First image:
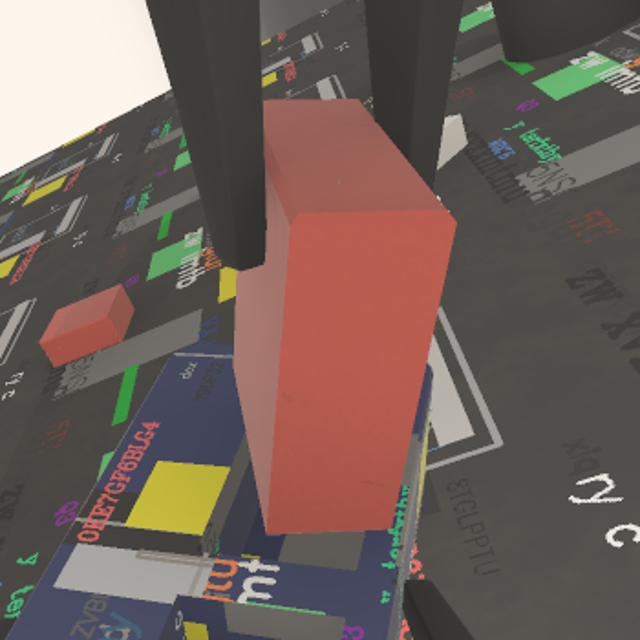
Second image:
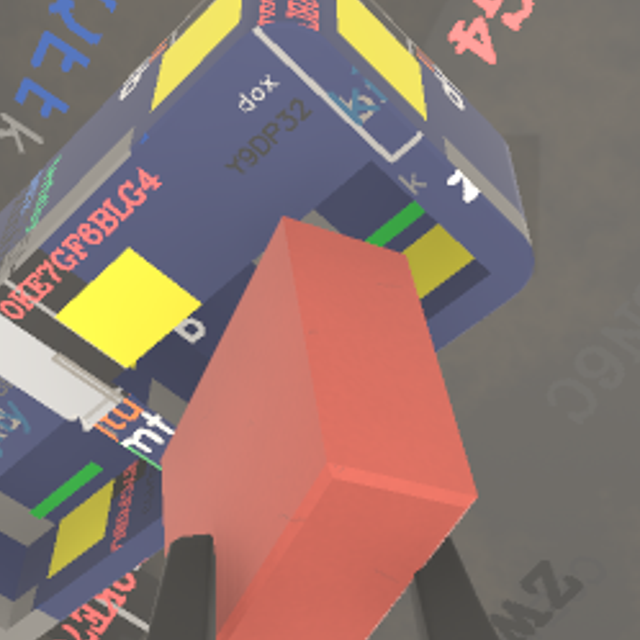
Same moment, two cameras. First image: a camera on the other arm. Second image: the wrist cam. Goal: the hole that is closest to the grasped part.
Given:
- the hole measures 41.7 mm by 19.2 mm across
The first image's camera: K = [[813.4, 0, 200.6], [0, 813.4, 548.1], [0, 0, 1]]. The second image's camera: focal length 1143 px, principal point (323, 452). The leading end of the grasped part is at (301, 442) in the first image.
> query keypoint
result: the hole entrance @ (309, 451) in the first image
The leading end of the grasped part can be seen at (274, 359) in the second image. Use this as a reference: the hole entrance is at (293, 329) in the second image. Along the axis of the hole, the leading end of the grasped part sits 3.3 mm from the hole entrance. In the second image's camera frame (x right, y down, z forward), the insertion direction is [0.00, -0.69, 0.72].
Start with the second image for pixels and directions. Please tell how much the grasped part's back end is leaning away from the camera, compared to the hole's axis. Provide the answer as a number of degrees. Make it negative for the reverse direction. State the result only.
2

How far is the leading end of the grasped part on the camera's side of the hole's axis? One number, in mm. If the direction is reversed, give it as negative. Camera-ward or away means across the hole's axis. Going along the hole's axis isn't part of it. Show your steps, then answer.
The second image: leading end at (274, 359), hole at (293, 329)
The first image: leading end at (301, 442), hole at (309, 451)
Let g be the gap along the axis, d the offset away from the second image's camera, and s the offset to the right in the second image
s ≈ -2.0 mm
In the second image it looks 3.4 mm out along the axis: 0.61 g + 0.79 d + 0.01 s = 3.4
In the first image it looks 1.1 mm out along the axis: 0.79 g - 0.53 d + 0.3 s = 1.1
Solving: g = 3.3 mm, d = 1.8 mm
Final answer: -1.8

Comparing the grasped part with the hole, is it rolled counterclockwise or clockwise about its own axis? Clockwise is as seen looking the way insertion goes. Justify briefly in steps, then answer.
Across its leading end, its midline runs from (222, 345) to (324, 372)
Matched to the hole, that would run from (233, 331) to (313, 385)
So it's rolled about 21° counterclockwise
Final answer: Counterclockwise

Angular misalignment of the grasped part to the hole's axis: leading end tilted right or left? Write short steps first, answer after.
Leading end at (274, 359)
30 mm back along its center line: (306, 569)
If it were straight, that would be at (265, 563)
The difference has a component of 41.2 px right
At about 10.67 px/mm, that's 41.2 / 10.67 = 3.9 mm
Its back end leans asin(3.9 / 30) = 7° that way, so its leading end points left
Final answer: Left

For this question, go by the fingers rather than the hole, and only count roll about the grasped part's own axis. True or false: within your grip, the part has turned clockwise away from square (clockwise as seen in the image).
True

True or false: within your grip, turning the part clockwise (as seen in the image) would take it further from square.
True

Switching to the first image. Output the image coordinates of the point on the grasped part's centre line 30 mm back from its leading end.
(327, 204)

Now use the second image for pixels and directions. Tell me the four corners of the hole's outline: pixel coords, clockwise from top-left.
(111, 381), (371, 159), (491, 273), (231, 464)

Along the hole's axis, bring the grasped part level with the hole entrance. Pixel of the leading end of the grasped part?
(275, 340)

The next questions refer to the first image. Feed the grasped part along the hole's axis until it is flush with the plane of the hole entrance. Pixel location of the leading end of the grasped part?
(302, 463)
